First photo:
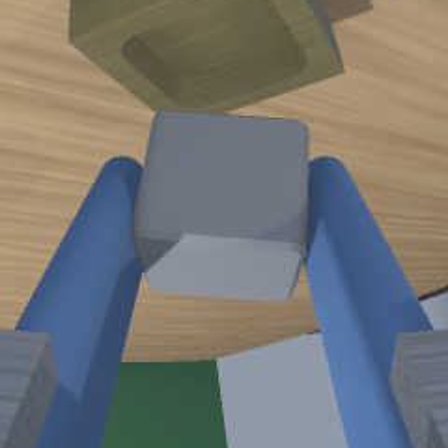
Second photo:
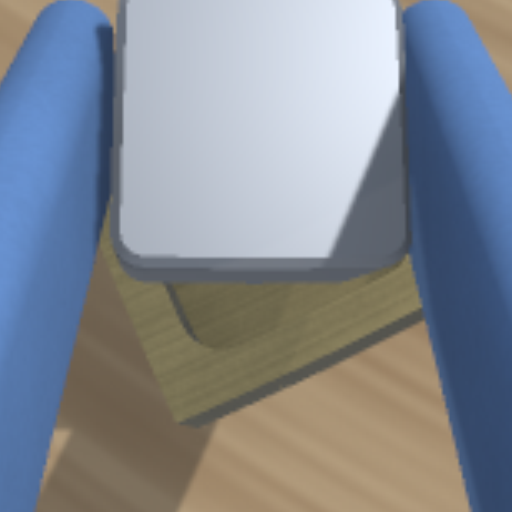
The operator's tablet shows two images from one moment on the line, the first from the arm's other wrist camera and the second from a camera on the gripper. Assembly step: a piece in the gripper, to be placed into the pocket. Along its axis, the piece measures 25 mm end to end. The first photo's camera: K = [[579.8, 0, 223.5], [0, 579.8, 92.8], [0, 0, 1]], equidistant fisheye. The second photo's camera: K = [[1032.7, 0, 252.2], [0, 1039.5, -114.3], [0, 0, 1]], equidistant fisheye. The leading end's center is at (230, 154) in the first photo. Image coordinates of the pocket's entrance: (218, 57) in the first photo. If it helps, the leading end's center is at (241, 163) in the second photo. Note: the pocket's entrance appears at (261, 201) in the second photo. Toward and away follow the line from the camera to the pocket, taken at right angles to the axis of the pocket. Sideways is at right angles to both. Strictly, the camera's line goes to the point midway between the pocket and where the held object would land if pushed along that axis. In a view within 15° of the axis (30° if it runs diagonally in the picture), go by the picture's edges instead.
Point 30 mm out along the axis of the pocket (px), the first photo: (236, 186)
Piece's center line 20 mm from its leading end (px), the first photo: (220, 249)
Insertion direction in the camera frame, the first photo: [-0.12, -0.85, 0.52]
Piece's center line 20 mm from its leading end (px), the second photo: (258, 127)
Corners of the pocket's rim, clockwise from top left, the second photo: (106, 149), (317, 49), (428, 252), (199, 363)
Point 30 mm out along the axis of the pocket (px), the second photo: (230, 134)
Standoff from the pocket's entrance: 24 mm
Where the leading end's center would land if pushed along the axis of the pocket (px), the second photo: (264, 212)
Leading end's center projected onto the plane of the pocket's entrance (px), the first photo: (216, 53)
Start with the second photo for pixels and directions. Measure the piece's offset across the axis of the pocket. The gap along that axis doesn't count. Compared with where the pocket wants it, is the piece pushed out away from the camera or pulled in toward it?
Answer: Pulled in
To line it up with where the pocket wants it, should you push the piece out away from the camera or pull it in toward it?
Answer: Push out
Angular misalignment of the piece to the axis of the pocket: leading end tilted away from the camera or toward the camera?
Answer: Away
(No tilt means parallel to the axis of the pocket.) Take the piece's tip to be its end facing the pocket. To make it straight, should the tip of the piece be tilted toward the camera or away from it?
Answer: The tip should be tilted 11° toward the camera.
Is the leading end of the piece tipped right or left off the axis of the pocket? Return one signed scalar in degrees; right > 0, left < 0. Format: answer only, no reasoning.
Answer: -9
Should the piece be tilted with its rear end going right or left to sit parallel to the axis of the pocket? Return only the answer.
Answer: Left
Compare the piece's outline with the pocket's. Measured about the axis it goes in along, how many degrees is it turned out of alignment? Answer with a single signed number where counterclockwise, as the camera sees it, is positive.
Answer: -25 degrees
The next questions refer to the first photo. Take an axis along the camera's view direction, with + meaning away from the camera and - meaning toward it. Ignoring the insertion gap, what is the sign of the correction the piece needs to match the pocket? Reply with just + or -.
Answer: +
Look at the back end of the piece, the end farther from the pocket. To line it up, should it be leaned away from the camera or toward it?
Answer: Away
